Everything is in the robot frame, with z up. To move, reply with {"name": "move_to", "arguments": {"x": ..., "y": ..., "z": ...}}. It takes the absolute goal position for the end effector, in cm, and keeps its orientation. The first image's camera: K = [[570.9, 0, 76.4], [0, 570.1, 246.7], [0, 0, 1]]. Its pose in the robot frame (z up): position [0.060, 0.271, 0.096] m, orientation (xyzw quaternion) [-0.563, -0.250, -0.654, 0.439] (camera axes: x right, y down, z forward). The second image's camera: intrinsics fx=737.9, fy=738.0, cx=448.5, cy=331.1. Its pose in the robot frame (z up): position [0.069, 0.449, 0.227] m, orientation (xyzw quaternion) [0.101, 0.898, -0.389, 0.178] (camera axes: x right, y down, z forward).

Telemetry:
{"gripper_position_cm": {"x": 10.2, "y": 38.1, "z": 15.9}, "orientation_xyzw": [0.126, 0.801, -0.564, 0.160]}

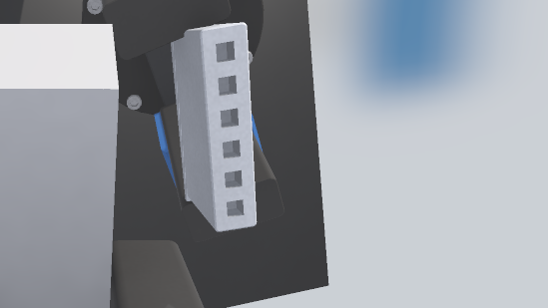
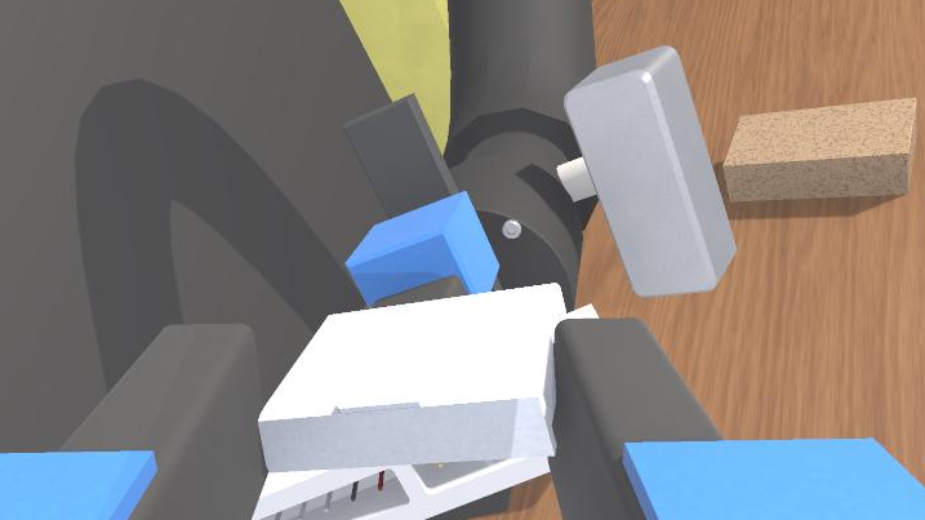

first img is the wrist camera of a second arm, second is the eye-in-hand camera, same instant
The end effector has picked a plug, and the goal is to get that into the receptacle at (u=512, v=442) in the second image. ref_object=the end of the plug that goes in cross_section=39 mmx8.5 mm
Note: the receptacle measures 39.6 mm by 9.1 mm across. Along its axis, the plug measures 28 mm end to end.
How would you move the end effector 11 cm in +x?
{"name": "move_to", "arguments": {"x": 21.2, "y": 38.1, "z": 15.9}}
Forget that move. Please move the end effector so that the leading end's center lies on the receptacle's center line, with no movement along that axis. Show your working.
Now at {"x": 10.2, "y": 38.1, "z": 15.9}
Move by {"x": 0.0, "y": 1.0, "z": -3.1}
x: 10.2 + 0.0 = 10.2
y: 38.1 + 1.0 = 39.1
z: 15.9 - 3.1 = 12.8
So: {"name": "move_to", "arguments": {"x": 10.2, "y": 39.1, "z": 12.8}}
